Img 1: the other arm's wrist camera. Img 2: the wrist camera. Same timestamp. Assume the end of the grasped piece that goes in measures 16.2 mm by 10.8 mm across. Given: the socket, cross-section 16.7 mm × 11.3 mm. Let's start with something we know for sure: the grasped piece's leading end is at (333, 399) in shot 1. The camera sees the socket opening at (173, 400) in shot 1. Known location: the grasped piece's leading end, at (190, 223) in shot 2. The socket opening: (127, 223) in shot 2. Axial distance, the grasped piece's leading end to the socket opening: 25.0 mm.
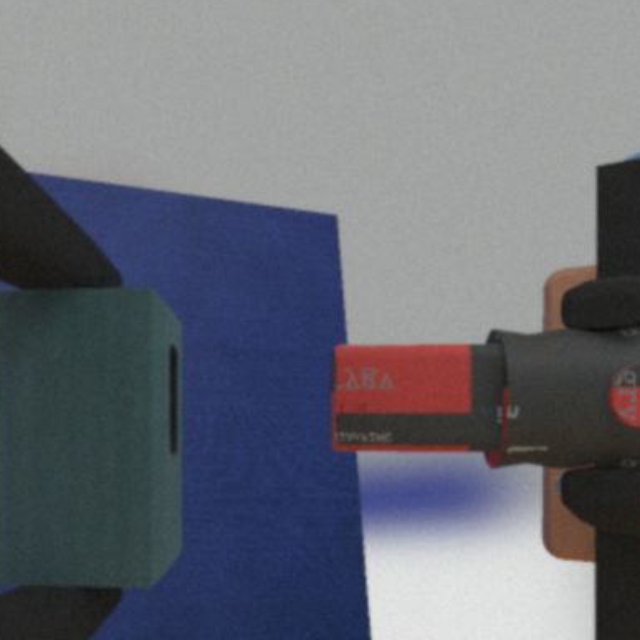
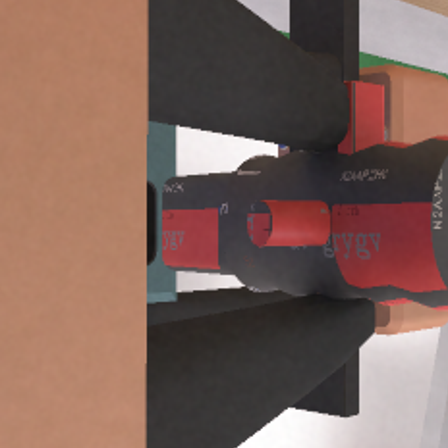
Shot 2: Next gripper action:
It's lined up and straight, so guide it straight in.
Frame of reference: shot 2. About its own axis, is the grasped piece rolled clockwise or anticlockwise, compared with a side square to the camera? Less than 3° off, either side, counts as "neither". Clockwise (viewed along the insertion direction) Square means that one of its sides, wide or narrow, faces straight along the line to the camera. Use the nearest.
neither
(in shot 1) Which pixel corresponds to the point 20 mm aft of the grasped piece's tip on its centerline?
(465, 399)
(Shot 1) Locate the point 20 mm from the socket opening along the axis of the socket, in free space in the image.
(300, 399)
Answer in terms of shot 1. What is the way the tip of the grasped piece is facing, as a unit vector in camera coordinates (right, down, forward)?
[-0.99, 0.00, 0.11]
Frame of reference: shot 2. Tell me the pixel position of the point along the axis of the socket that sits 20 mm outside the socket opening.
(175, 223)
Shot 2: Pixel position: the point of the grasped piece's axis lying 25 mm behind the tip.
(268, 223)
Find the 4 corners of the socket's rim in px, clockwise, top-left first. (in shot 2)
(98, 179), (155, 181), (155, 265), (98, 267)
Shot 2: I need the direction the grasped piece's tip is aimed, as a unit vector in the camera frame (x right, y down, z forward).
[-0.69, 0.02, 0.72]
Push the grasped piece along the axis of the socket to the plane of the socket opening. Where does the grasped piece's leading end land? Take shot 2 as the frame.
(128, 223)
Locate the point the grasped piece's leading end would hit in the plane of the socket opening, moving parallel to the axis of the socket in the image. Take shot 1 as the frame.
(173, 400)
